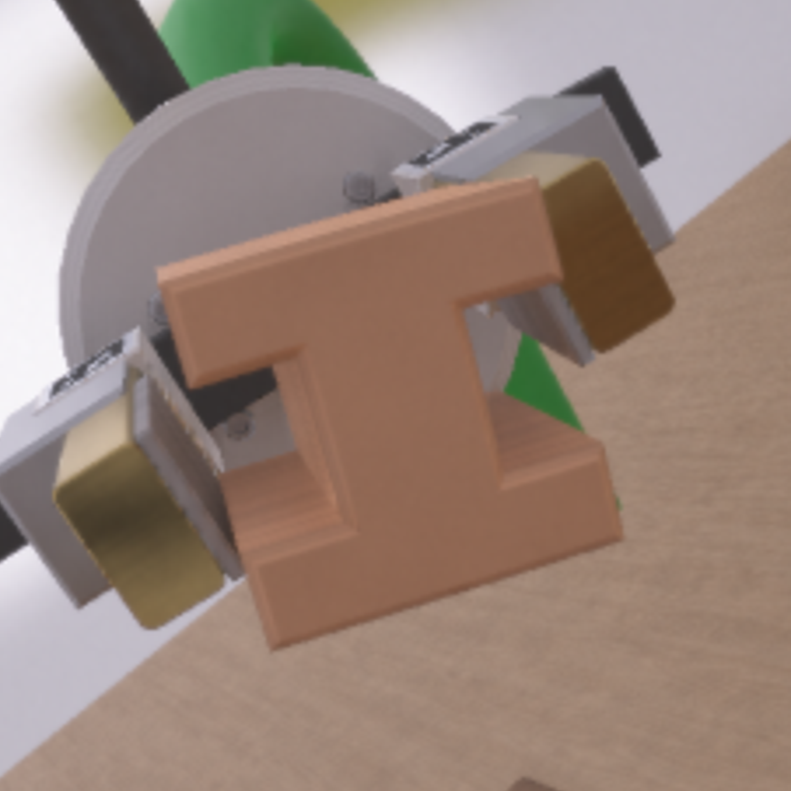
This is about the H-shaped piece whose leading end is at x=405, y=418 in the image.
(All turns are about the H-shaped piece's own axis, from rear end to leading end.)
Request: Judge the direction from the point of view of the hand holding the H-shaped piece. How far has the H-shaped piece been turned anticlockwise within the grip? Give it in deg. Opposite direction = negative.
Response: 16
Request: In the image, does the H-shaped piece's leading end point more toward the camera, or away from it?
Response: toward
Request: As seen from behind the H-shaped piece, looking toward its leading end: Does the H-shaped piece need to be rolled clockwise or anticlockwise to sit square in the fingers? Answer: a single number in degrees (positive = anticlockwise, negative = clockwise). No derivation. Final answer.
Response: -16
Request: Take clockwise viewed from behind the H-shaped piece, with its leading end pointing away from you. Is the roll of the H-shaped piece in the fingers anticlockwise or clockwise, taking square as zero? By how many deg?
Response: anticlockwise, 16°
